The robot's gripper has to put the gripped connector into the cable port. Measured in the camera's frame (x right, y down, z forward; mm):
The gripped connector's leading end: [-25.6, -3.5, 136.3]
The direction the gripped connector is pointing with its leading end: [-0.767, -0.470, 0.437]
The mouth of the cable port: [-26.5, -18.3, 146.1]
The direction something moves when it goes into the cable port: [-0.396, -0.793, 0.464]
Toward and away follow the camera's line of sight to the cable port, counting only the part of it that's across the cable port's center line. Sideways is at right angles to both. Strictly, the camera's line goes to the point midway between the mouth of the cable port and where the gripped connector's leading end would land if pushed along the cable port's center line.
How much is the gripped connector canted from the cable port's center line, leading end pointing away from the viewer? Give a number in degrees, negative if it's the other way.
7.0

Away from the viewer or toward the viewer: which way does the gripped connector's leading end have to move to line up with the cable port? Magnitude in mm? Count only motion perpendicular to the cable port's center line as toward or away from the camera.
Away, 1 mm

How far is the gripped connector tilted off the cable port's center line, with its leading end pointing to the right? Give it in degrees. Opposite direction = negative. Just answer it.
-27.7

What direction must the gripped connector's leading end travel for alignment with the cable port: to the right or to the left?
Right
